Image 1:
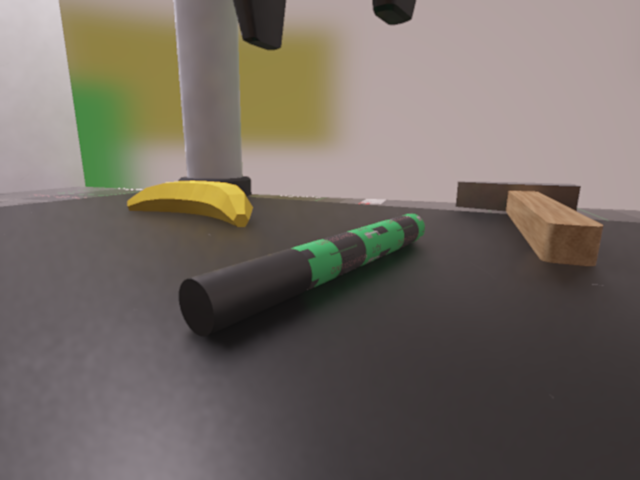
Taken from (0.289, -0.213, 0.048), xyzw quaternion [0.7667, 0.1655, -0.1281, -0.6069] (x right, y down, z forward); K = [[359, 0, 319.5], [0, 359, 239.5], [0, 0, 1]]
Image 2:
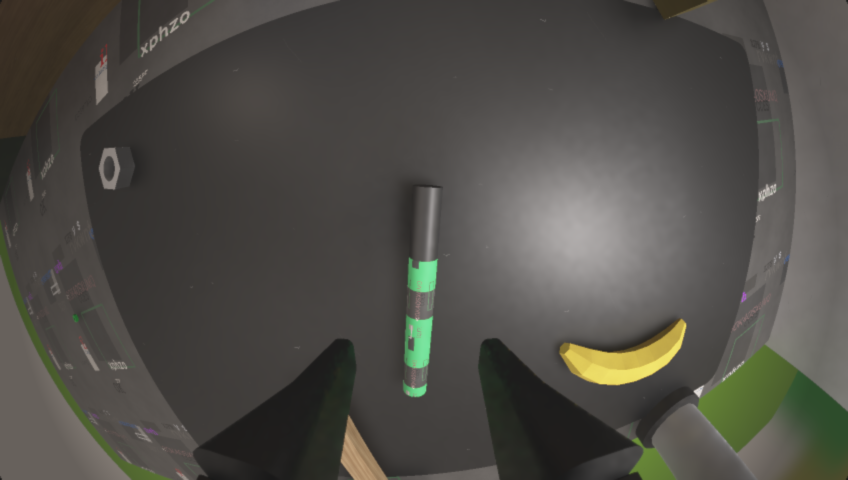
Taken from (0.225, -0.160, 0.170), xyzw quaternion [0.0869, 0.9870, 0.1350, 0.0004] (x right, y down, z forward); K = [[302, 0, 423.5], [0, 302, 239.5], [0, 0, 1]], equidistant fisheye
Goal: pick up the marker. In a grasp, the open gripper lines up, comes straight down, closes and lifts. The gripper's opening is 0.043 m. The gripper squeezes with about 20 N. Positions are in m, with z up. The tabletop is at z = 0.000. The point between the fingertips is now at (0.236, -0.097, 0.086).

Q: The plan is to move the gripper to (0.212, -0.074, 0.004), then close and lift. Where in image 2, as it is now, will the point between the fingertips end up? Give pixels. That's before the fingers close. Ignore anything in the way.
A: (462, 298)

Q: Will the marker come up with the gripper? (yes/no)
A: no

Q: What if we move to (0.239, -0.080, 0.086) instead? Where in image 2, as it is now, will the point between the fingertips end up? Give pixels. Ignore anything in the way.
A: (418, 392)

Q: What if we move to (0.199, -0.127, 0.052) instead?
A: (494, 229)
